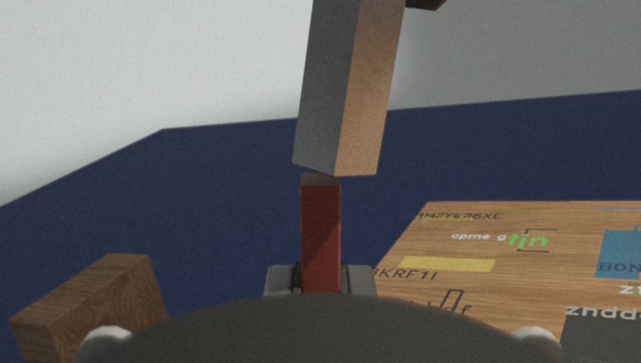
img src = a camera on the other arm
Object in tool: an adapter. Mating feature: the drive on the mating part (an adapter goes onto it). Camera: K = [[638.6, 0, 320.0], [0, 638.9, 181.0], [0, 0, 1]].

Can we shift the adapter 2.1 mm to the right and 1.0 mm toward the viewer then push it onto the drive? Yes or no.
No. That move goes the wrong way. Swing the adapter's back end 8° to the left, pivoting on its leading end. Shift the adapter 2.1 mm to the left and 1.0 mm toward the viewer. Then push it straight on.
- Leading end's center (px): [333, 163]
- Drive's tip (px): [320, 178]
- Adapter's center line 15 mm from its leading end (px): [347, 70]
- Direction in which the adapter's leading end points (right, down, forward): [-0.14, 0.94, 0.31]
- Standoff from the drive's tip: 2.3 mm
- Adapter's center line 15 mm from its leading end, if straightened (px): [333, 69]
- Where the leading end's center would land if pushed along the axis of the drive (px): [333, 177]
